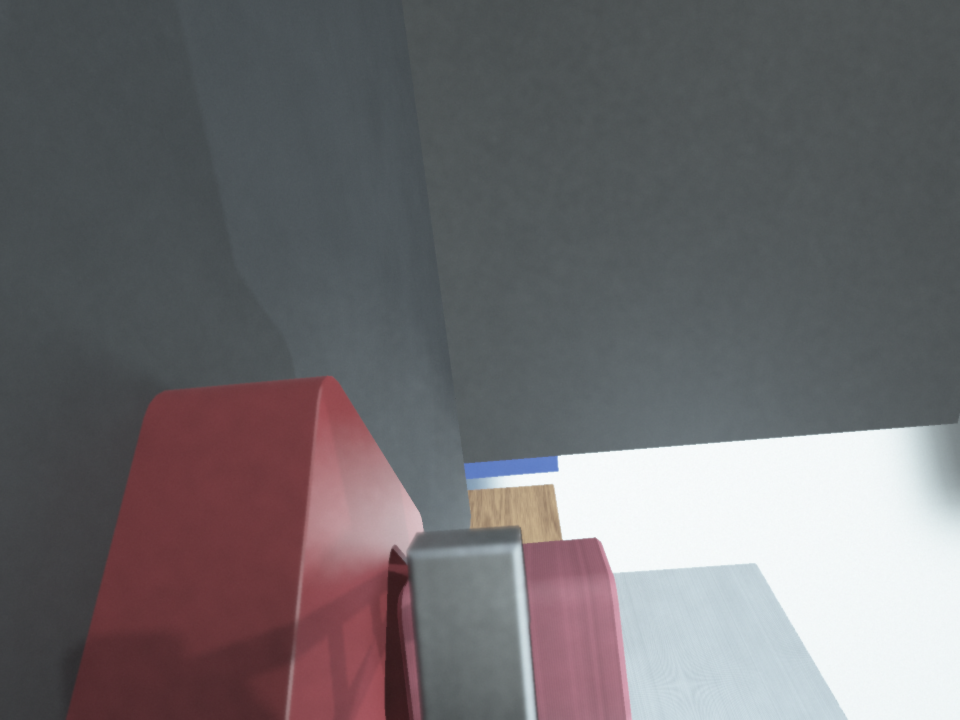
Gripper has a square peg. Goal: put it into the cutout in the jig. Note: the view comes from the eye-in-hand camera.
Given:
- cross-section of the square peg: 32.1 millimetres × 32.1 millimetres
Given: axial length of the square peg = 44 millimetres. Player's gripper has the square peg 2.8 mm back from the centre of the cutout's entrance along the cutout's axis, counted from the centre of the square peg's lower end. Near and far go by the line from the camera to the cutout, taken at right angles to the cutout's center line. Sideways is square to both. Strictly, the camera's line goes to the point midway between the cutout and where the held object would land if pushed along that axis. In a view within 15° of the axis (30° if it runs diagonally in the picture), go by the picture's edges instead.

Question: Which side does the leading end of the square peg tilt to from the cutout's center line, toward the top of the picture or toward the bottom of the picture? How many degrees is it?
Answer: down, 1°
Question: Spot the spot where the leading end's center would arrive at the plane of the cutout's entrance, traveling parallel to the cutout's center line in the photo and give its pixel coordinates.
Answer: (405, 640)
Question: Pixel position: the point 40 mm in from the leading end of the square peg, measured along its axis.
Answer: (595, 626)
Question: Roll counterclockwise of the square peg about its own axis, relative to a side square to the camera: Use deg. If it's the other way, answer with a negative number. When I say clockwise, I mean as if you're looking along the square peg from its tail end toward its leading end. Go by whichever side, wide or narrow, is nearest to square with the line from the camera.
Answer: 24
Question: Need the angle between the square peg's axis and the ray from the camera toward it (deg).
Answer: 77°
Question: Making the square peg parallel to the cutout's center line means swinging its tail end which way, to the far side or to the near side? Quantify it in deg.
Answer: far side, 2°
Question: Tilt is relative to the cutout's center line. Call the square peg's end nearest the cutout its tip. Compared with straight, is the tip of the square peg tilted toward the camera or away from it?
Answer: The tip is tilted 2° away from the camera.
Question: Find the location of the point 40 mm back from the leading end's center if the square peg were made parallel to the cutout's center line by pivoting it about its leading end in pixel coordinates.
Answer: (595, 628)
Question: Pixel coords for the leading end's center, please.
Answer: (417, 639)
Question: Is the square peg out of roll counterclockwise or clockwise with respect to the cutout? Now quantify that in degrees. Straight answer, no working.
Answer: counterclockwise, 31°
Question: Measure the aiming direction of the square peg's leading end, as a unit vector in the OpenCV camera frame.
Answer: [-0.99, 0.11, 0.08]
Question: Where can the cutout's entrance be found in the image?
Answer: (405, 640)
